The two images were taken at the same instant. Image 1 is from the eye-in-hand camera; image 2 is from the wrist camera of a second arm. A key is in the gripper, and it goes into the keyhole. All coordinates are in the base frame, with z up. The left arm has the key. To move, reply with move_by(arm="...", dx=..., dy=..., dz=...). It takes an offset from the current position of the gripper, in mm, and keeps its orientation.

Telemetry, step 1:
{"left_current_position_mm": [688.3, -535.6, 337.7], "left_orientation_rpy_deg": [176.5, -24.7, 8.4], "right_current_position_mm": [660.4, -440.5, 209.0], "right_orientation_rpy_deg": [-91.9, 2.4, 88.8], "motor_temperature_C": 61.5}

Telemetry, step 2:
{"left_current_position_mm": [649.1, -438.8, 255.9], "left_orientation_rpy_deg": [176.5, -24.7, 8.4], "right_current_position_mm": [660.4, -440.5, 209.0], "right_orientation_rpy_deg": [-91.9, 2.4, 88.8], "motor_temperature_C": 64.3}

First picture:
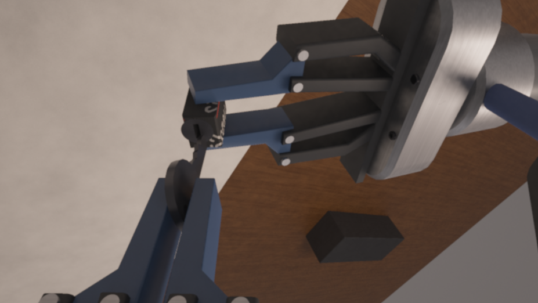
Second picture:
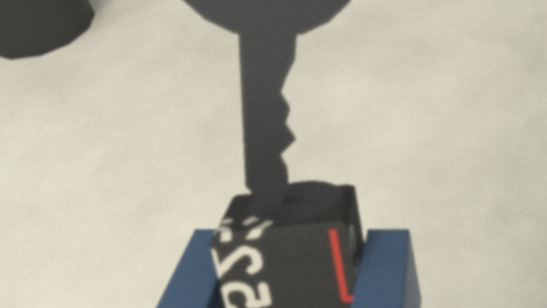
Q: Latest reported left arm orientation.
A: [176.5, -24.7, 8.4]
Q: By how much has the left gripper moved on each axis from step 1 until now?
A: [-39.2, 96.8, -81.8]
